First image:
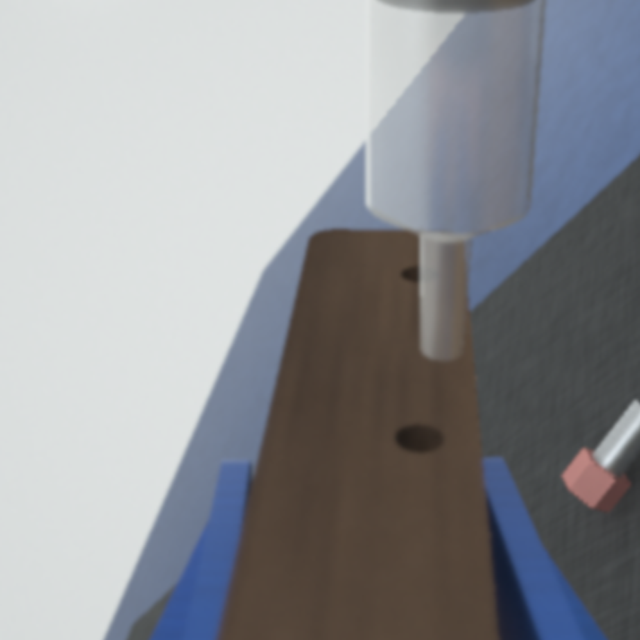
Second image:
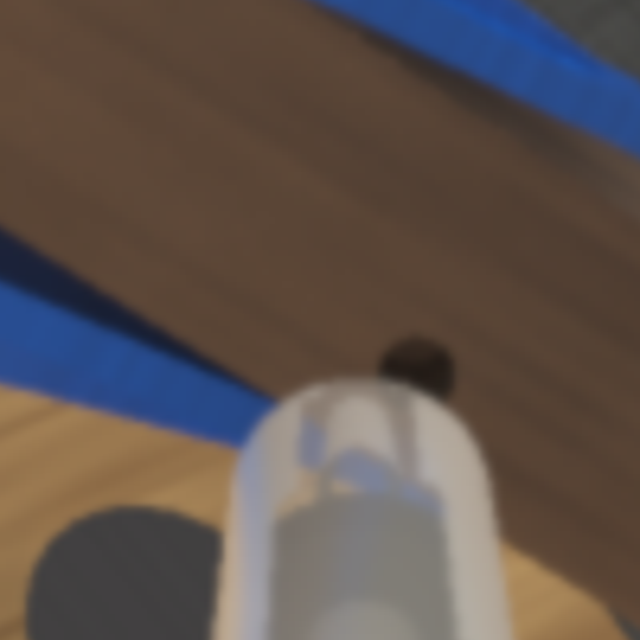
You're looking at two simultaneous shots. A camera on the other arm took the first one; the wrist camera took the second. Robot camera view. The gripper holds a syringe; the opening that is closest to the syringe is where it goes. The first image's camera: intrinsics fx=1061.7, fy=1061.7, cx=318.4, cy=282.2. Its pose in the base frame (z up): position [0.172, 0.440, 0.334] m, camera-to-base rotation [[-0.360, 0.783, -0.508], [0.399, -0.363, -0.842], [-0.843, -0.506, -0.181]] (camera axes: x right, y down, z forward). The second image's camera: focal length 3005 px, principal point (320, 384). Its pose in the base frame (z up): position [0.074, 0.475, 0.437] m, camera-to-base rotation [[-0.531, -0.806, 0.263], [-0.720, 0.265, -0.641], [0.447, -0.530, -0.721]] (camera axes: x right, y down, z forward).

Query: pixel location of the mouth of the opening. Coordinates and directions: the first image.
(419, 438)

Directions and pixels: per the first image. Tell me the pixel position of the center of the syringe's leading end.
(442, 350)

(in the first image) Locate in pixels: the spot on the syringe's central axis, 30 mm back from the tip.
(453, 46)

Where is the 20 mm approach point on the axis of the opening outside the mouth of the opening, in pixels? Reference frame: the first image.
(423, 269)

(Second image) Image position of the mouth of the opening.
(416, 375)

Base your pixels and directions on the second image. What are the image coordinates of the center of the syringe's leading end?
(358, 426)

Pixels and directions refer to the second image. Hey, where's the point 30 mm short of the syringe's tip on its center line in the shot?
(361, 587)

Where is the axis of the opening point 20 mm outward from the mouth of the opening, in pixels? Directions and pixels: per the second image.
(424, 463)

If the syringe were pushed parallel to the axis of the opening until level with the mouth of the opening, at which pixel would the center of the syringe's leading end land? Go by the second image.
(357, 372)

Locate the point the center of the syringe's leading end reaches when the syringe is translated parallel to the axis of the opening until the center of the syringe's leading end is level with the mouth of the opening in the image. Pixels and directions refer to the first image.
(438, 458)

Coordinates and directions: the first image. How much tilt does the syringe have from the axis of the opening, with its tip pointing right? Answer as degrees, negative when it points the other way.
0

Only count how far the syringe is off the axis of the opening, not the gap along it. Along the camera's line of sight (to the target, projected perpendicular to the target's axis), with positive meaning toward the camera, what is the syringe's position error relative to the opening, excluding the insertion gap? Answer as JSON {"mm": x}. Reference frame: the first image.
{"mm": 3.4}

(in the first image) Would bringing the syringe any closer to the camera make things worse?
Yes
